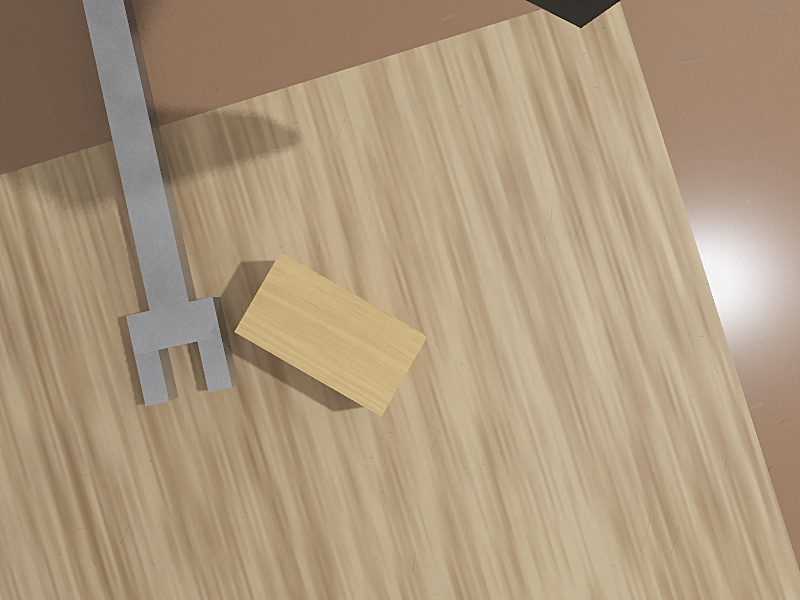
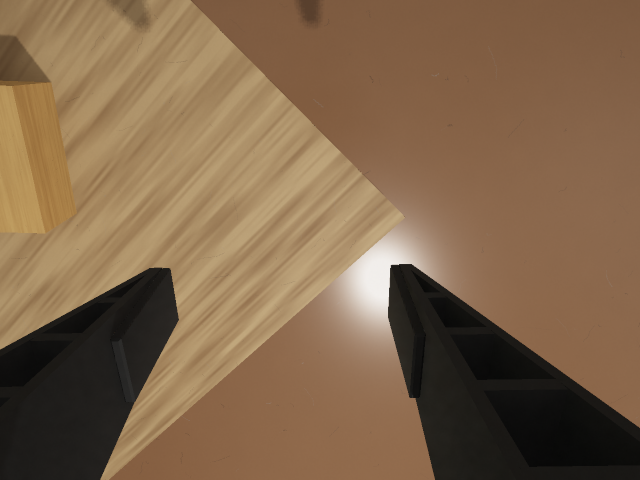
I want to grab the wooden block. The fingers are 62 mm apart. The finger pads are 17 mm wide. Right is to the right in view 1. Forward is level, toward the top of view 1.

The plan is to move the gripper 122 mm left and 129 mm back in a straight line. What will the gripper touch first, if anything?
Nothing
